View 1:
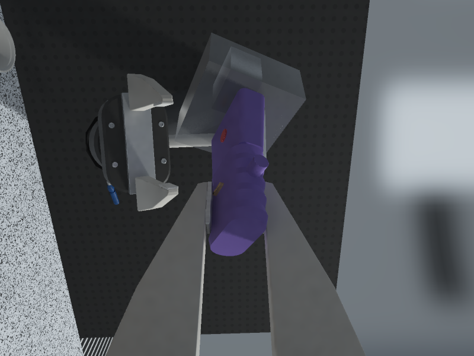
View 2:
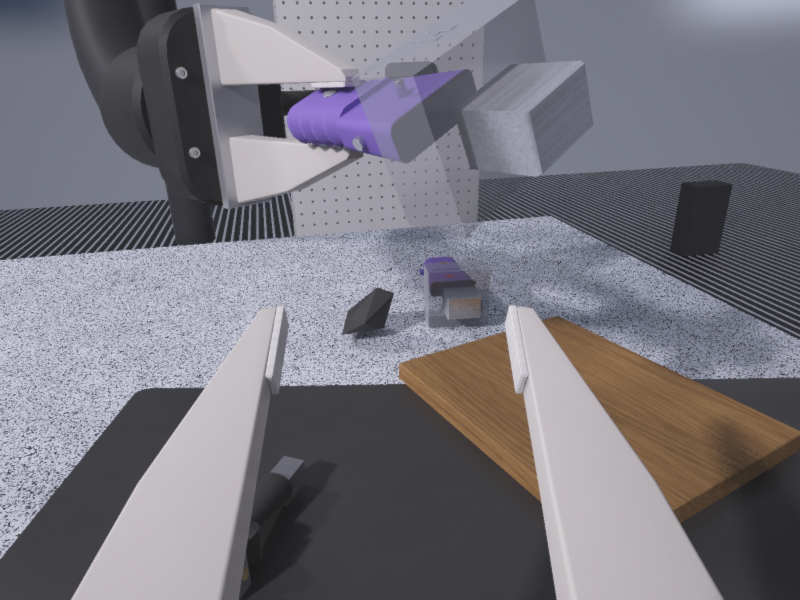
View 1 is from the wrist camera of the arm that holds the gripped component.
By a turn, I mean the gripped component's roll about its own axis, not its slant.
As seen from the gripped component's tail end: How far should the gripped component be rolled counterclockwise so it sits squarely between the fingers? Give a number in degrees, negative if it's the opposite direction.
24
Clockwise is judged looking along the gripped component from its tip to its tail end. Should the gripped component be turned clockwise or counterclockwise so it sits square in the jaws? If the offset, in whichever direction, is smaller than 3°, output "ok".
Clockwise
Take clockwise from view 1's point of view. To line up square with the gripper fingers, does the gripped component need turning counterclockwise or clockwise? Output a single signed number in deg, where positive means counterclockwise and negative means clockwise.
24
